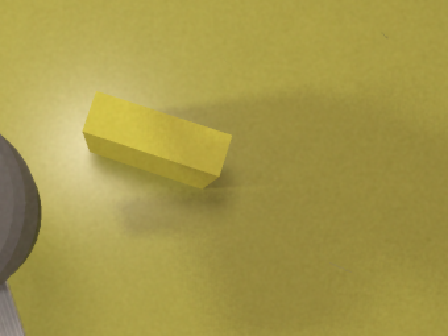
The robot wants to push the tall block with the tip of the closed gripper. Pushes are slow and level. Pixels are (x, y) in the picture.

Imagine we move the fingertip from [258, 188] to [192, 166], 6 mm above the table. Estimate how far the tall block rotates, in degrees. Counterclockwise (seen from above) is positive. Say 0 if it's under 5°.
0
